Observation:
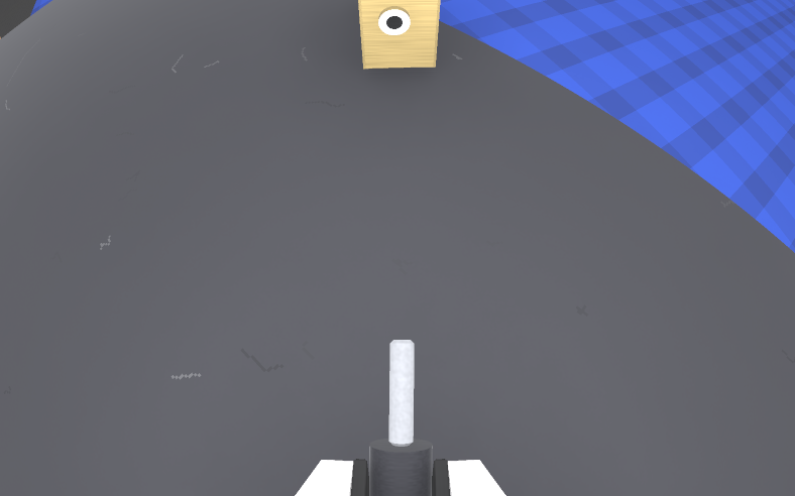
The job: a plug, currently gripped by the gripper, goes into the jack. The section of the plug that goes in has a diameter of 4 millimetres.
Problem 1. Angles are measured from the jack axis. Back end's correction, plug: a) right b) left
a

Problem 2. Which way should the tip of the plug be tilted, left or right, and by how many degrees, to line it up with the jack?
Left, 3 degrees

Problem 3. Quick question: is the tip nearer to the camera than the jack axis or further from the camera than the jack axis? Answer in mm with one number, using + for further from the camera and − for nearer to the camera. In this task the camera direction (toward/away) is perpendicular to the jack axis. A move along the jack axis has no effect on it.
-0.2

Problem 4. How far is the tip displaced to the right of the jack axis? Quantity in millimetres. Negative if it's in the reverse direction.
-1.2

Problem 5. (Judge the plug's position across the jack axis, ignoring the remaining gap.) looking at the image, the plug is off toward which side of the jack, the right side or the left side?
the left side

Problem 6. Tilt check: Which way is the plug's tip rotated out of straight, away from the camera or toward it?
The tip is rotated 14° toward the camera.

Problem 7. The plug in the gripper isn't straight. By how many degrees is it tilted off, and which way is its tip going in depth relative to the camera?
14°, tip toward the camera

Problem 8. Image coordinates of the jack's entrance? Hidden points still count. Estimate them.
(394, 22)

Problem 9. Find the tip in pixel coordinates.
(402, 339)

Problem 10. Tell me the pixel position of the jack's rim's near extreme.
(394, 15)

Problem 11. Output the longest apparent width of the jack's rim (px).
16 px

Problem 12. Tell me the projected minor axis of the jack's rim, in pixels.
13 px

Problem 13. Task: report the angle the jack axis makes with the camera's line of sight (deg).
34°

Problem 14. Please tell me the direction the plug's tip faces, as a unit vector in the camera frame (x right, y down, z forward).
[0.01, -0.94, 0.34]

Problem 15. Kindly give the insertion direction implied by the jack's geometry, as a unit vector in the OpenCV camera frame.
[-0.04, -0.84, 0.55]

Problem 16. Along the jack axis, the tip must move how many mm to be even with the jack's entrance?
88.5 mm

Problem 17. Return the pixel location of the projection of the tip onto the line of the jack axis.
(409, 339)

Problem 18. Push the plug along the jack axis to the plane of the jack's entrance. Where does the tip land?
(390, 22)
